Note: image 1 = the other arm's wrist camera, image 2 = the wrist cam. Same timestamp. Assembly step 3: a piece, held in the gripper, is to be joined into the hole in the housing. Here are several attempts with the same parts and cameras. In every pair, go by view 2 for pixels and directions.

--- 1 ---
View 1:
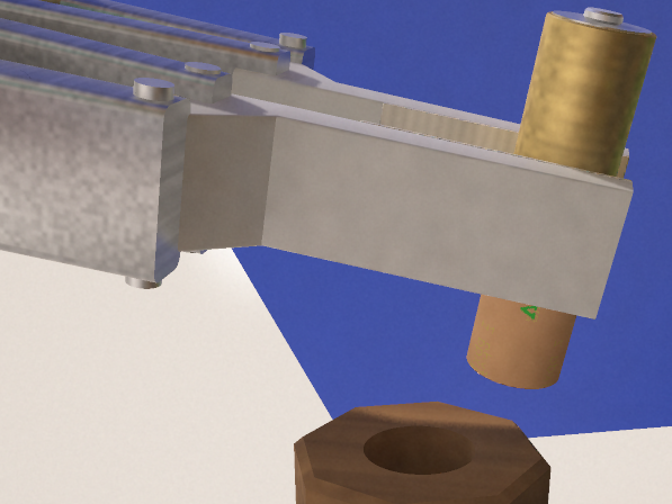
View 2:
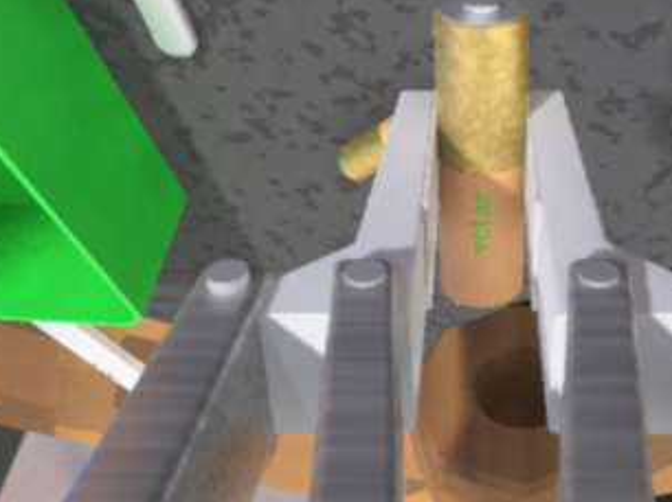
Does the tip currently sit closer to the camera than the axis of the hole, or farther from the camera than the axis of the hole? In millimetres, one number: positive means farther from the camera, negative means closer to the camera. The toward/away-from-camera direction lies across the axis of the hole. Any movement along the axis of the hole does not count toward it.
13
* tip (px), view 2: (481, 283)
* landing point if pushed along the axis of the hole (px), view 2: (485, 329)
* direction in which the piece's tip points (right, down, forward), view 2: [0.00, 0.89, 0.46]

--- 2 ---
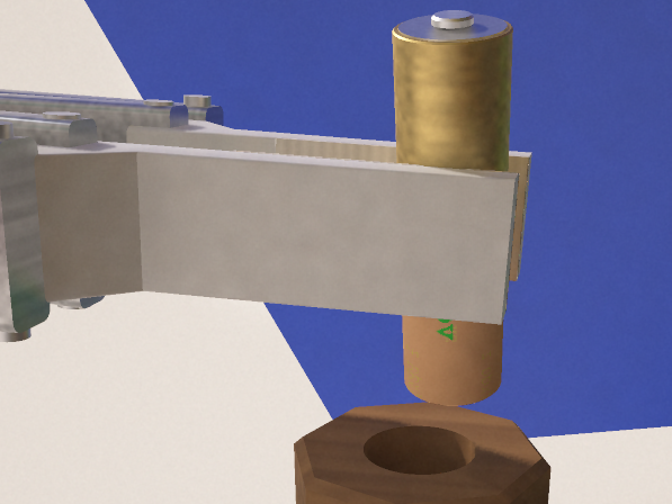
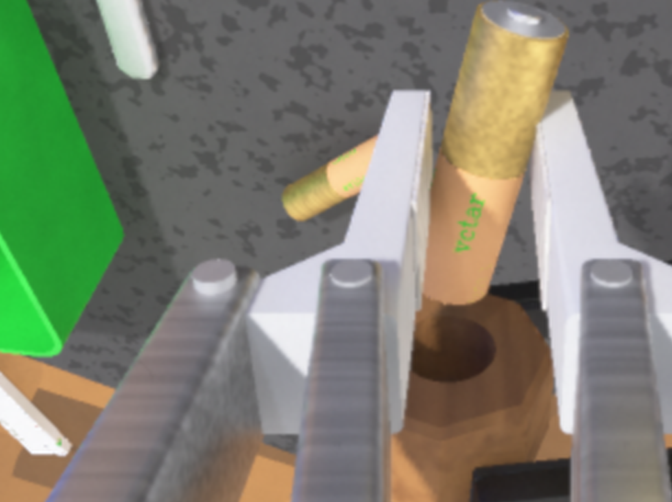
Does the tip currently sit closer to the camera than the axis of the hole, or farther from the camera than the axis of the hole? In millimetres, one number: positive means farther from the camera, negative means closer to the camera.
5
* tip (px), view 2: (447, 278)
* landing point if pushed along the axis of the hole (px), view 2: (446, 329)
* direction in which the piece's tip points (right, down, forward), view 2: [-0.24, 0.84, 0.48]

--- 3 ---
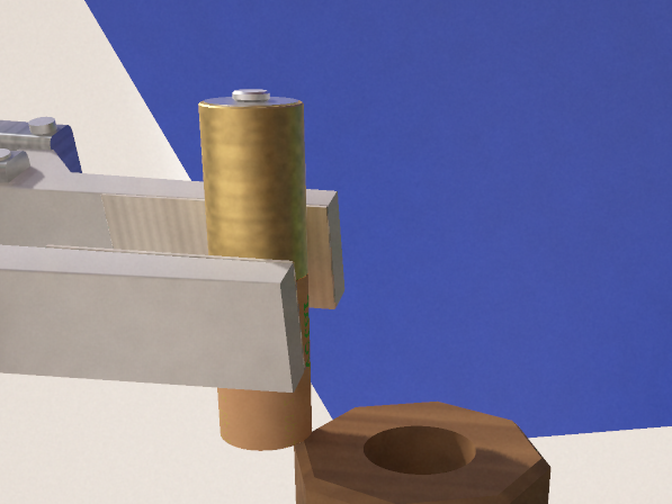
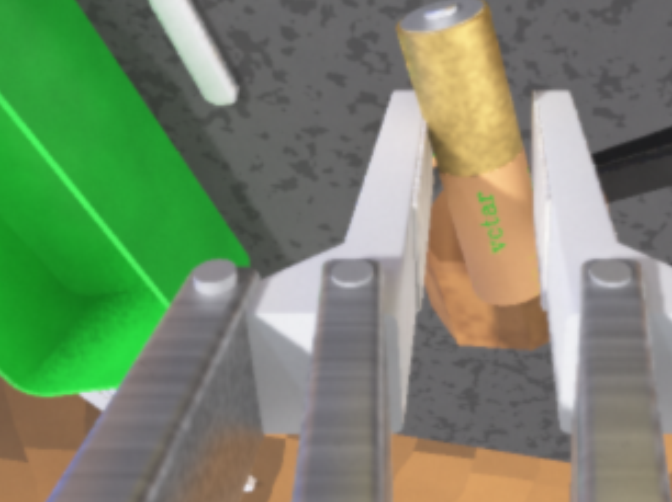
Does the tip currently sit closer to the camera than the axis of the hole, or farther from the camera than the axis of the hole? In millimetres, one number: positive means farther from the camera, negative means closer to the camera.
-24
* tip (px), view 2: (513, 280)
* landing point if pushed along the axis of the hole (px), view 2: (514, 282)
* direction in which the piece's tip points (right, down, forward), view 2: [0.23, 0.86, 0.45]

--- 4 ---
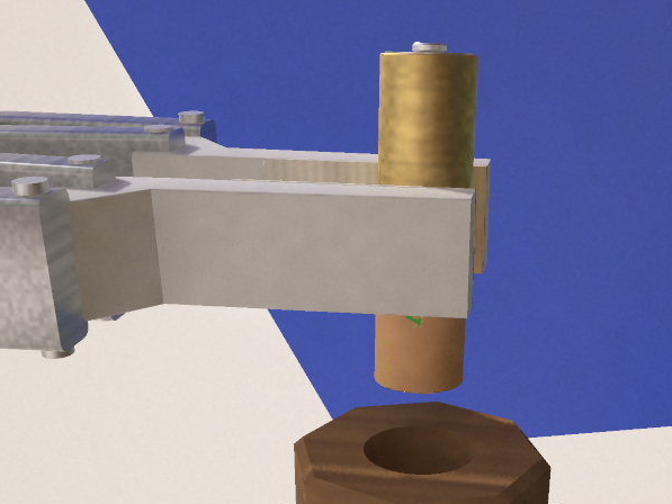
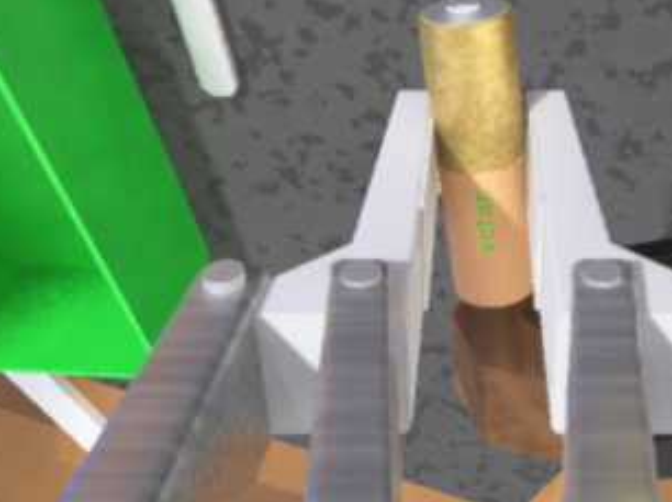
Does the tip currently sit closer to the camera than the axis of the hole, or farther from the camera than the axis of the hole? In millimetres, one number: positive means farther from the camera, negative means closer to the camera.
-3
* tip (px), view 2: (495, 283)
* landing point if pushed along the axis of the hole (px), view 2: (497, 313)
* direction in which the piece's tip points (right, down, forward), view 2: [0.10, 0.89, 0.45]

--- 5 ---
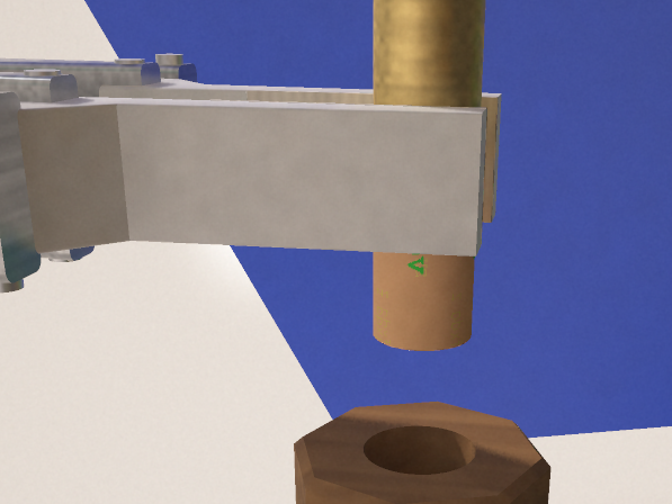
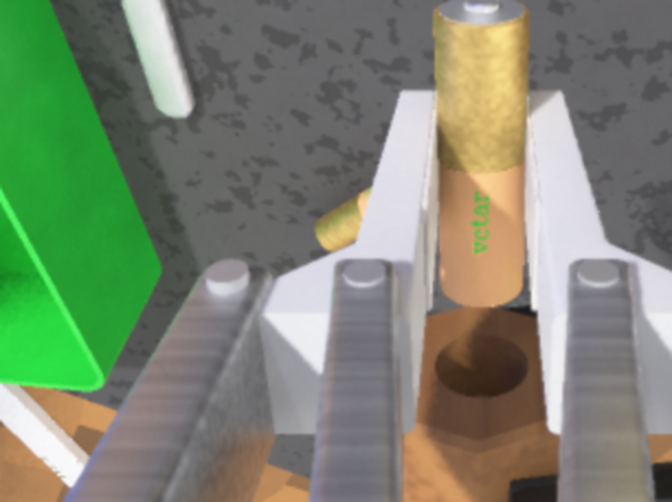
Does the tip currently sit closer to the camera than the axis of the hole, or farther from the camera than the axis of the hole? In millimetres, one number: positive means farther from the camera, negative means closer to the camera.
0
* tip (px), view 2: (481, 283)
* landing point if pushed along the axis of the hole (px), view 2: (481, 364)
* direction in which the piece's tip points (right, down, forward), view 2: [0.00, 0.89, 0.46]
